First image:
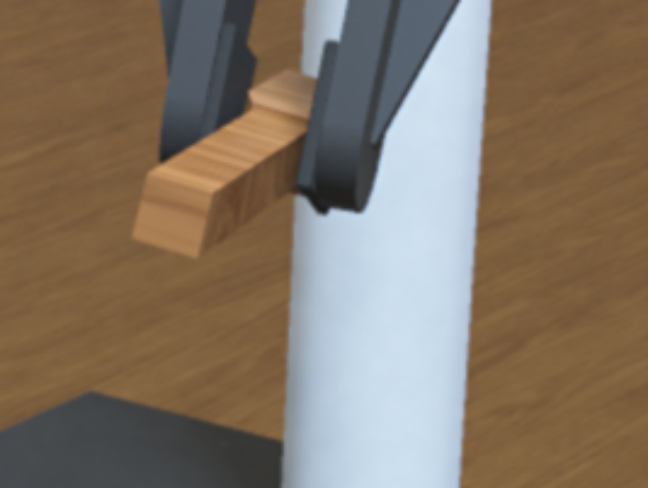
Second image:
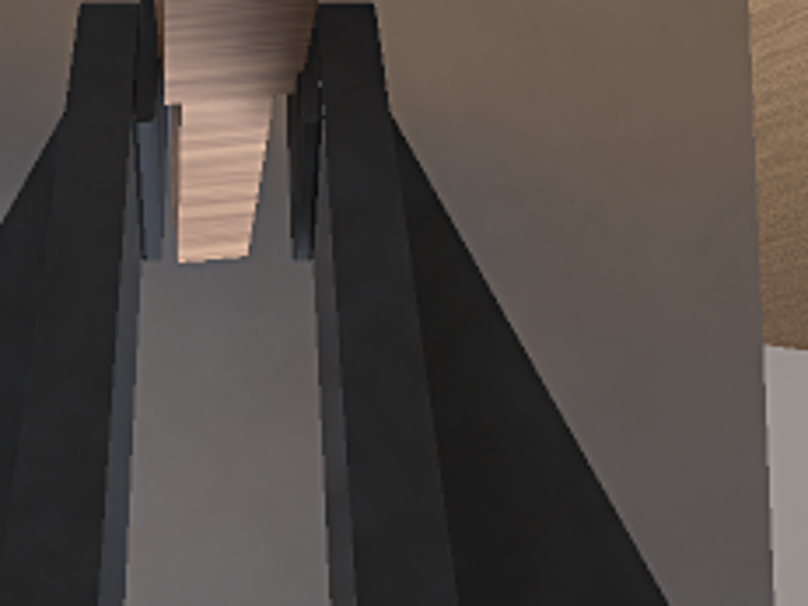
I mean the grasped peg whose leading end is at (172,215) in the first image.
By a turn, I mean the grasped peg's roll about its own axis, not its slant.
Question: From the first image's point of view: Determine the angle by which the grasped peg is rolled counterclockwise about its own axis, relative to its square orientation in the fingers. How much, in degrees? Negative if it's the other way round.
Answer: -6.4
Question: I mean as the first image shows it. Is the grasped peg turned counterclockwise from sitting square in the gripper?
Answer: No
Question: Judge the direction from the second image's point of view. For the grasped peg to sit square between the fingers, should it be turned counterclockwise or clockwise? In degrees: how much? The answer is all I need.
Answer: 6.4° clockwise
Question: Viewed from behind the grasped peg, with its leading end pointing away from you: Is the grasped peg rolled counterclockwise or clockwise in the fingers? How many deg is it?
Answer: 6.4° counterclockwise
